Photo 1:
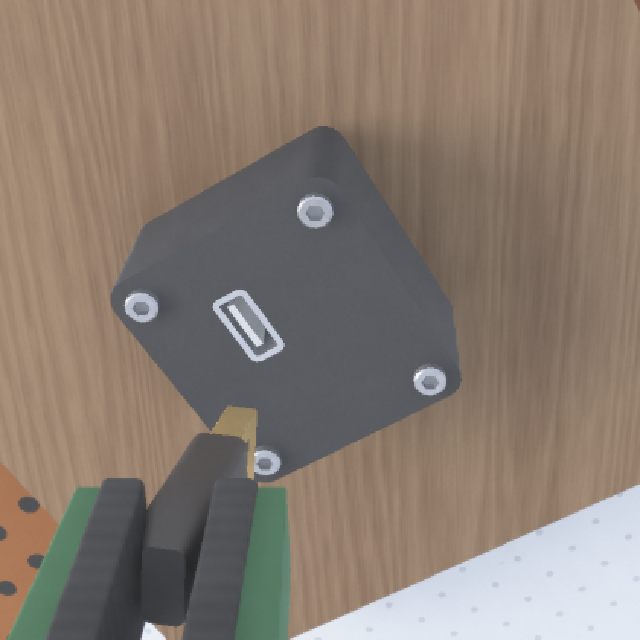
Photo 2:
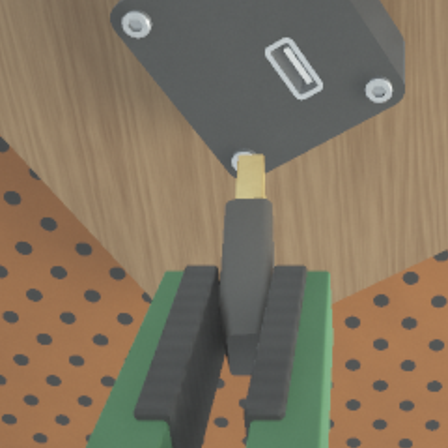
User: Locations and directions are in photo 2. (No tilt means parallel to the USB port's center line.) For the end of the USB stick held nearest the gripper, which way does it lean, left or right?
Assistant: right

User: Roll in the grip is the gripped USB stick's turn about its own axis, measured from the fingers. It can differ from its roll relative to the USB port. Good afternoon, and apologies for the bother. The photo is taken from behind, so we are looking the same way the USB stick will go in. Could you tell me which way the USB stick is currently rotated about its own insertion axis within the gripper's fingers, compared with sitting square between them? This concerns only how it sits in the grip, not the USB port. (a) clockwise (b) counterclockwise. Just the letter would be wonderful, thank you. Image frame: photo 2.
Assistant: a

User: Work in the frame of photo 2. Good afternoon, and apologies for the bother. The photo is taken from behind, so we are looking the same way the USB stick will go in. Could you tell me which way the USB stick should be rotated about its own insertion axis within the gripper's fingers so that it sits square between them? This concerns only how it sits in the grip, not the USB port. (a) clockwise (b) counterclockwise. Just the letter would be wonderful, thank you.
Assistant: b

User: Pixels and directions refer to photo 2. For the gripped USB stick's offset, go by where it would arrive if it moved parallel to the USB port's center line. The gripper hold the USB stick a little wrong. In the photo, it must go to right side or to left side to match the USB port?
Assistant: Right side

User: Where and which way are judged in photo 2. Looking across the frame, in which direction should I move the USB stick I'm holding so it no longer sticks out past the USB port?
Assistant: To the right.

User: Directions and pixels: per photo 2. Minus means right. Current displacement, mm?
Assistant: 2.2 mm

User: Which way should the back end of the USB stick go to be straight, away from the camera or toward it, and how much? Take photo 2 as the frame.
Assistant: Toward the camera, 9 degrees.

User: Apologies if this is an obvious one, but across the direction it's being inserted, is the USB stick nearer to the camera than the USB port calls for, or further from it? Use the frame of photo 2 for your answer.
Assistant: further

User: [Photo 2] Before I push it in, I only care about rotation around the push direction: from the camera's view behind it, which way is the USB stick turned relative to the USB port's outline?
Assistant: Clockwise
